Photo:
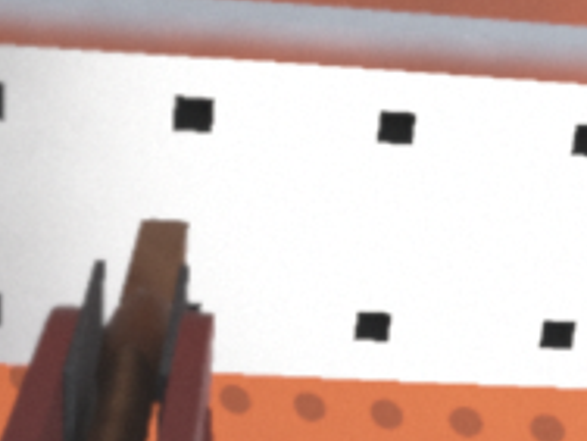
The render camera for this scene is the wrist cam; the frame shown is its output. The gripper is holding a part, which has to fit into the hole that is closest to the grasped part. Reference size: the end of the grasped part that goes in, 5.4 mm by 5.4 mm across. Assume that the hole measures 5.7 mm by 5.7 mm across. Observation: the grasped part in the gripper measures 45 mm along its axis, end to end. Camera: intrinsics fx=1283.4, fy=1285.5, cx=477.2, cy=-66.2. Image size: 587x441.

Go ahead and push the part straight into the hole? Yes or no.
Yes. It's lined up and straight, so slide it straight in.
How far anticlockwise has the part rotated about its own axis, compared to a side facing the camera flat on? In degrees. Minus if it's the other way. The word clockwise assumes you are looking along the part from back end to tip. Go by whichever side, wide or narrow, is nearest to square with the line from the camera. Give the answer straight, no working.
8
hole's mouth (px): [193, 114]
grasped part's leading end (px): [166, 231]
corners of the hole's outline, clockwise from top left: [173, 93], [216, 96], [213, 134], [171, 132]
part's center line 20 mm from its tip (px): [141, 340]
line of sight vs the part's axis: 32 deg
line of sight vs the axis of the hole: 27 deg
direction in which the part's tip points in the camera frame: [-0.10, -0.32, 0.94]
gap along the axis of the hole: 29.5 mm
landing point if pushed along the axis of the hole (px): [194, 113]
